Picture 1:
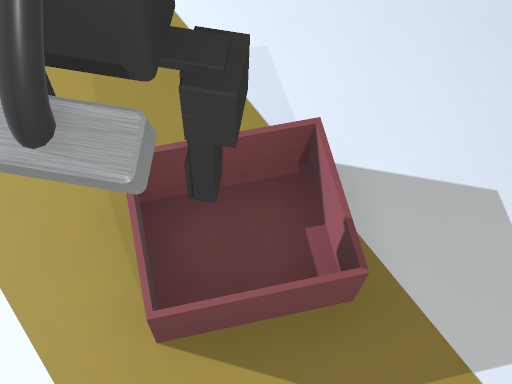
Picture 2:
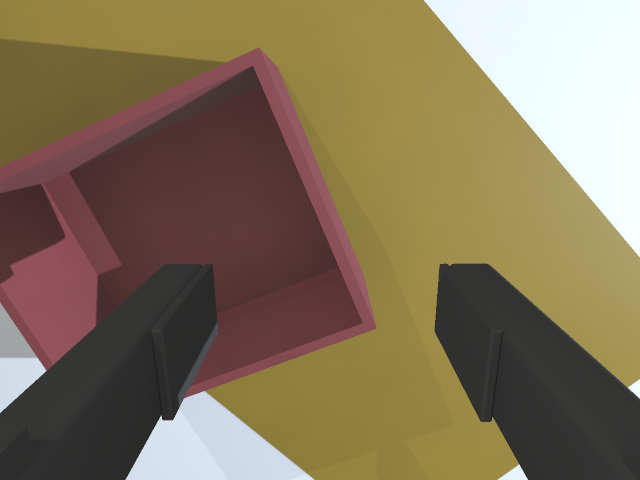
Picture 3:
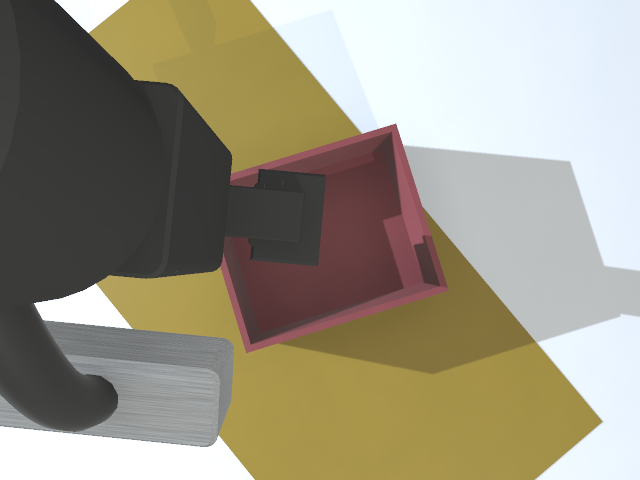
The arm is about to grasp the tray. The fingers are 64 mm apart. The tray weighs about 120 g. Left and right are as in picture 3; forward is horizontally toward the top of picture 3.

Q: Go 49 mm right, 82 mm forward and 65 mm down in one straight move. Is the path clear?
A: No
